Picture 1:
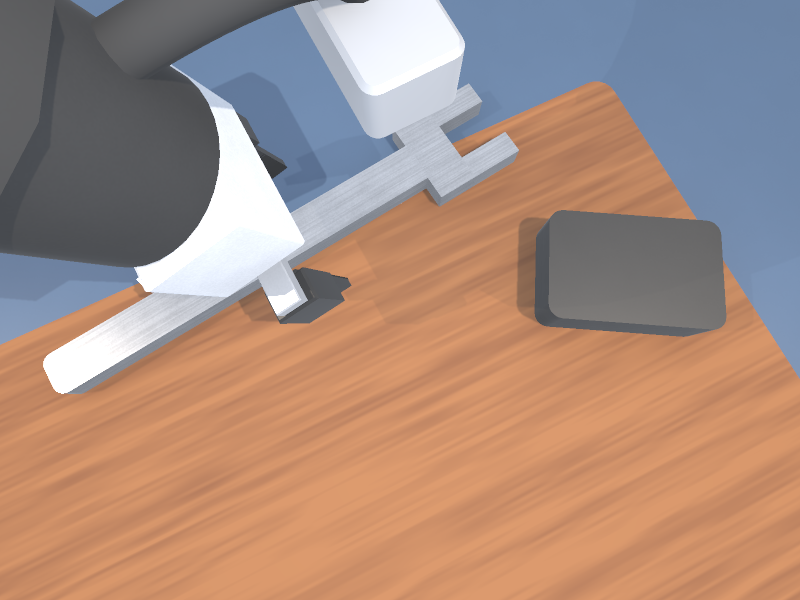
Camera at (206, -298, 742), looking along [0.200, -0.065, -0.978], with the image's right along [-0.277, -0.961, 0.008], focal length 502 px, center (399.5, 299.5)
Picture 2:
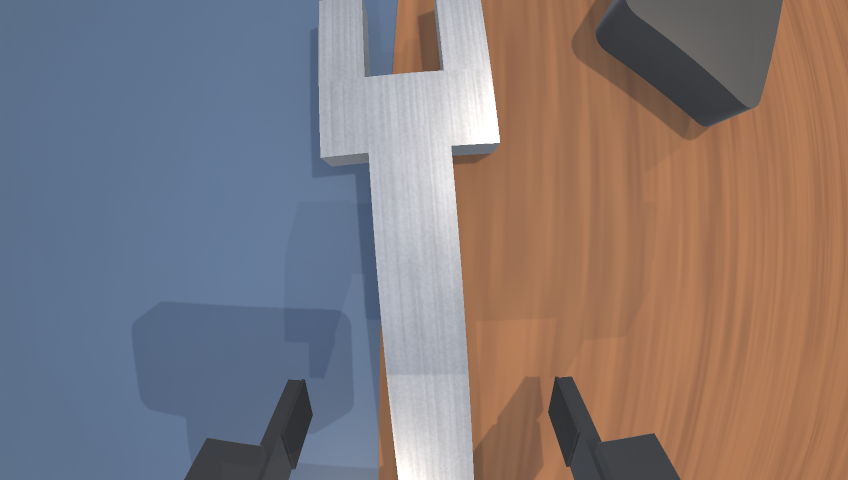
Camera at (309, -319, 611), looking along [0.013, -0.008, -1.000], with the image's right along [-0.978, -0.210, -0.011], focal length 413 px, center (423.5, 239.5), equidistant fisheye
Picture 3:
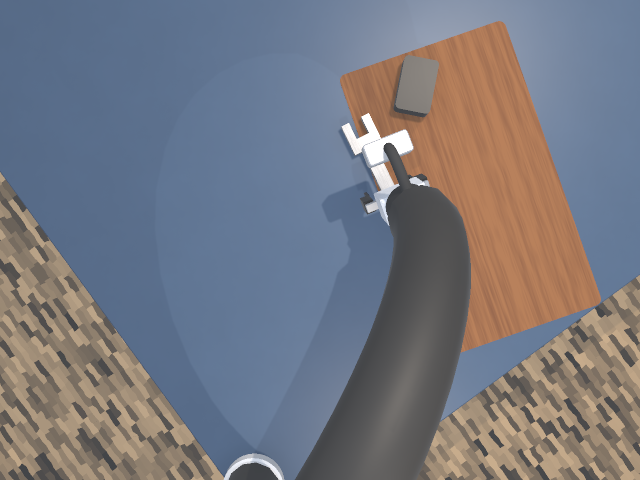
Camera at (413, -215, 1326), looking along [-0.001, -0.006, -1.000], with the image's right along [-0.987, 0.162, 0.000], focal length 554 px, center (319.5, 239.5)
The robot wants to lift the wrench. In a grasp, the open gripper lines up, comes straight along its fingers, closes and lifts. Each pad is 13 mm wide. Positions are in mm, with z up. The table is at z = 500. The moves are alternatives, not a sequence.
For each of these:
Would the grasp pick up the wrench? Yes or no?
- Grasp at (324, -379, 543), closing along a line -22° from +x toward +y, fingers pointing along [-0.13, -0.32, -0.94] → No
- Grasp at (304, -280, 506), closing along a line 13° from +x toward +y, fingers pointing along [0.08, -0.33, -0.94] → Yes
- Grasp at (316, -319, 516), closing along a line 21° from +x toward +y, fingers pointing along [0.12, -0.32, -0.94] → No
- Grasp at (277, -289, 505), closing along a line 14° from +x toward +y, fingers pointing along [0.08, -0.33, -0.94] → No
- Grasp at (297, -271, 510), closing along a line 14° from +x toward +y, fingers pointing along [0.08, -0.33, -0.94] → Yes
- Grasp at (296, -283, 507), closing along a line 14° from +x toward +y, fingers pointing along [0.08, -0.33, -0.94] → Yes
